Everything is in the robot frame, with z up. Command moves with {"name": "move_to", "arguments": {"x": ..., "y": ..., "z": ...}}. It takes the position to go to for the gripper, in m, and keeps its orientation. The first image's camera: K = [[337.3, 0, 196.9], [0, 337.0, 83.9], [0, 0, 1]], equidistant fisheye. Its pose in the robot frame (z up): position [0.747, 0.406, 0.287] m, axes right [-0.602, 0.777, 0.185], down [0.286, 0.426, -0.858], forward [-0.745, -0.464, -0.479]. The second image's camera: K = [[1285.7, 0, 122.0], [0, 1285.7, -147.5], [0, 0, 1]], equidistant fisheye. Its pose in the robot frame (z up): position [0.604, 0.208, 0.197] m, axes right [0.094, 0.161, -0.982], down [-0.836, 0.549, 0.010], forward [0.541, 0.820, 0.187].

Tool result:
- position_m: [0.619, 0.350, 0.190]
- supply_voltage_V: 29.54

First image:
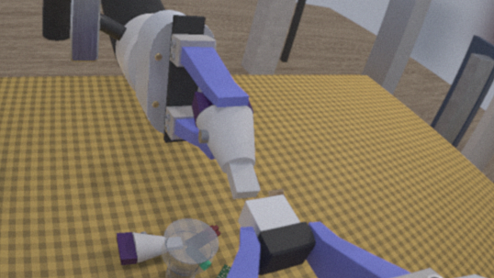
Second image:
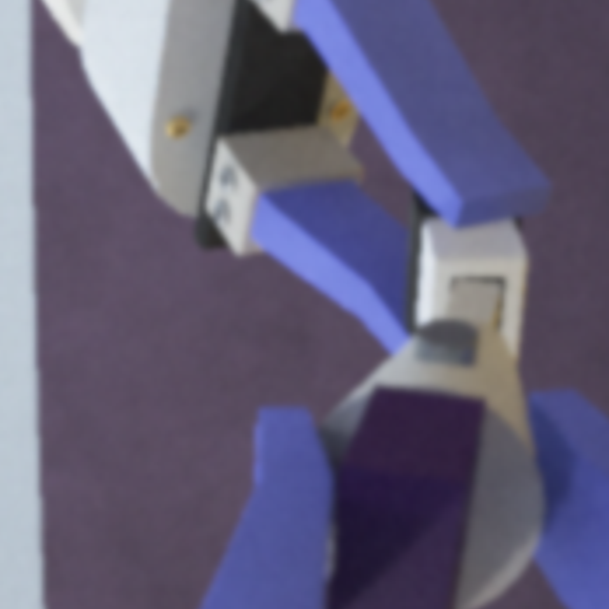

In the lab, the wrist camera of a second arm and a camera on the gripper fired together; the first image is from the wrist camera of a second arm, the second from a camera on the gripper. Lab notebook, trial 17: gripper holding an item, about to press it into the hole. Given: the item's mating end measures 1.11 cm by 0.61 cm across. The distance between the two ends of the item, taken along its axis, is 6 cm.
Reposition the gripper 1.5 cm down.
{"name": "move_to", "arguments": {"x": 0.619, "y": 0.350, "z": 0.175}}
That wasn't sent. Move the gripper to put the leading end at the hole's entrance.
{"name": "move_to", "arguments": {"x": 0.620, "y": 0.358, "z": 0.189}}
